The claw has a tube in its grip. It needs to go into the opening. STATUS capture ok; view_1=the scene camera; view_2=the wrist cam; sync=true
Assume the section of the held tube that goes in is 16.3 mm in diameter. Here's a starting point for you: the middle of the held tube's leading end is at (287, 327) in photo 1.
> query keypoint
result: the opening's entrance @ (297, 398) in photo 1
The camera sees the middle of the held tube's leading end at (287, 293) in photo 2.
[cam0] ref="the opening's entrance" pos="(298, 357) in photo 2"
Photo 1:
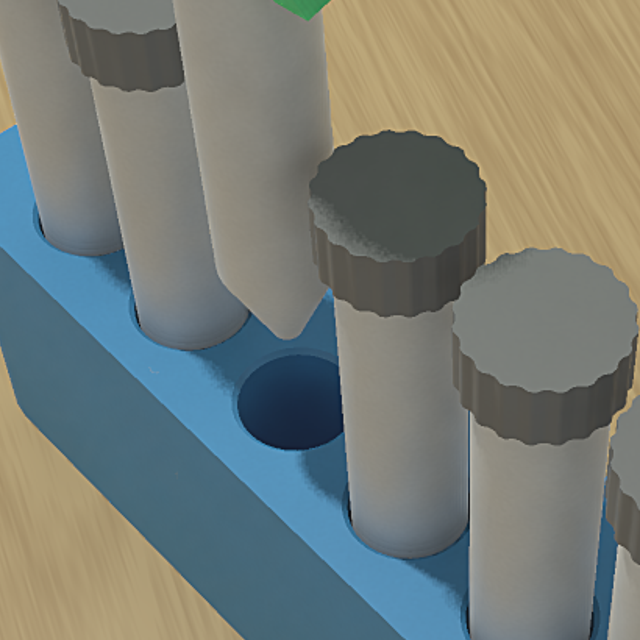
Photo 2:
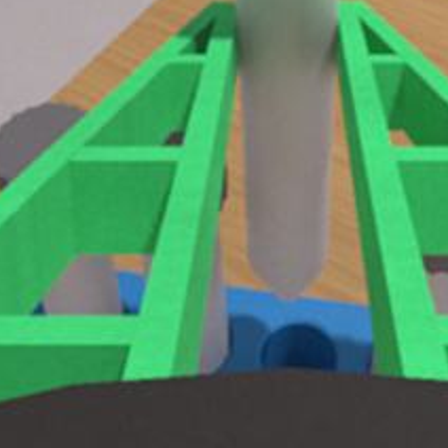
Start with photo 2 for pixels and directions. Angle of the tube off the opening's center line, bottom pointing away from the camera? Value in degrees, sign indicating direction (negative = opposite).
-1
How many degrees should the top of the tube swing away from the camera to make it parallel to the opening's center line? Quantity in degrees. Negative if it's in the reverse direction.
-1
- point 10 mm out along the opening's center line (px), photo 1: (292, 355)
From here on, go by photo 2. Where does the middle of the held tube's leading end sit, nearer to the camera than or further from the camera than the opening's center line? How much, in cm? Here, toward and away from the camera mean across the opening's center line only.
further, 0.3 cm
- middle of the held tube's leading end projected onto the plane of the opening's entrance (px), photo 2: (287, 345)
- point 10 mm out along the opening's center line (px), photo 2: (299, 332)
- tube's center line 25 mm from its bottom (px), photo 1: (272, 202)
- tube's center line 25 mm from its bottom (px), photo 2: (287, 219)
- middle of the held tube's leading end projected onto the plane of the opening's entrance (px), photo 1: (297, 419)
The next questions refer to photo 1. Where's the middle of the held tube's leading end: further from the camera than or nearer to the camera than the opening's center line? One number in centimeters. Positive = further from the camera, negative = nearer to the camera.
-0.4
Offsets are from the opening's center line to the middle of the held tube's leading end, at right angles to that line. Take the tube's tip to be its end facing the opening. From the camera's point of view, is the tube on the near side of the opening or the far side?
The near side.
